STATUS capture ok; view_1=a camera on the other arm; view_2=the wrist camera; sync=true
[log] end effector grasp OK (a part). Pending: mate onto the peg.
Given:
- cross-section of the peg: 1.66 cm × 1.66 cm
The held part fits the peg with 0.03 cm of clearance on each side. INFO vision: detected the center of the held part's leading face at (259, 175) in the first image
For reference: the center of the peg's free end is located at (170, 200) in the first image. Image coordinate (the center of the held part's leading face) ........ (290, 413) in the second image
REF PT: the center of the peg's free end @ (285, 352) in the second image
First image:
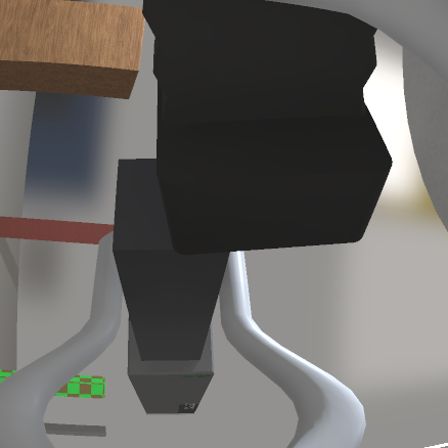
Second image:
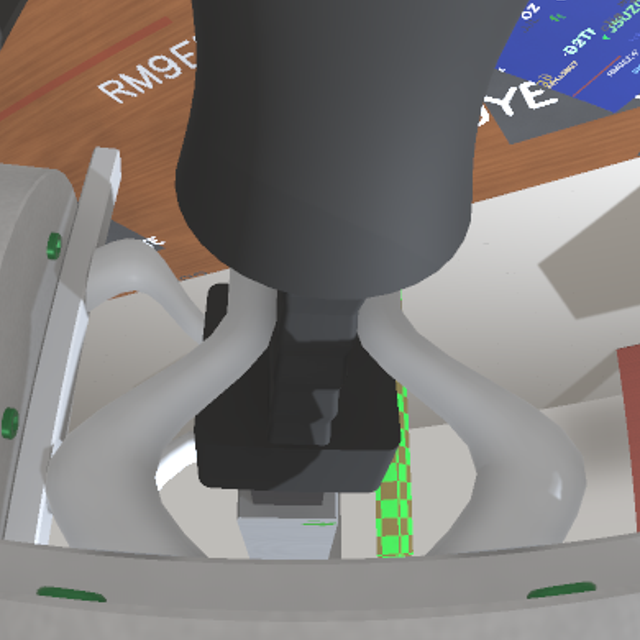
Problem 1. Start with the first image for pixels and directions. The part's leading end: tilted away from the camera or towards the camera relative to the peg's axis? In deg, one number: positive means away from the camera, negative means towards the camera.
-3

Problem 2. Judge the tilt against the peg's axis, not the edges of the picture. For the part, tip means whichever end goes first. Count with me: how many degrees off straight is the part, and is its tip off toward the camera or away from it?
3 degrees, toward the camera.

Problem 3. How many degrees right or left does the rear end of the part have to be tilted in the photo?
8° right.

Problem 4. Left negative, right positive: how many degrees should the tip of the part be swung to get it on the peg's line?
-8°

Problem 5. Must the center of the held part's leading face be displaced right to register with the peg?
No

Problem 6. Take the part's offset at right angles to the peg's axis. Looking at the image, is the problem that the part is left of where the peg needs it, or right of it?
It's right of it.

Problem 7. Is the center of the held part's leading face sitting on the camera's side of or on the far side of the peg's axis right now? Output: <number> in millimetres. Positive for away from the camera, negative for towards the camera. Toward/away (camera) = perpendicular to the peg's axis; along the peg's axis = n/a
3
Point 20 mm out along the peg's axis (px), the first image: (171, 98)
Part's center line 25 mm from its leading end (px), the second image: (306, 309)
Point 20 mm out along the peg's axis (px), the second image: (284, 285)
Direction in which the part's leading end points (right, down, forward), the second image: [-0.08, 0.71, 0.71]
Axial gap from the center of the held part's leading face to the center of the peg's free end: 5 mm
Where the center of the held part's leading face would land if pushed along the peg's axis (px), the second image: (290, 425)
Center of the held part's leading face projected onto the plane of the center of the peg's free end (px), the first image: (253, 195)

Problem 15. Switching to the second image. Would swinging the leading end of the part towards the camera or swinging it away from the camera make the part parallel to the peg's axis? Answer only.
Away

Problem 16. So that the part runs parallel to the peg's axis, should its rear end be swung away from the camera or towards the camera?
Towards
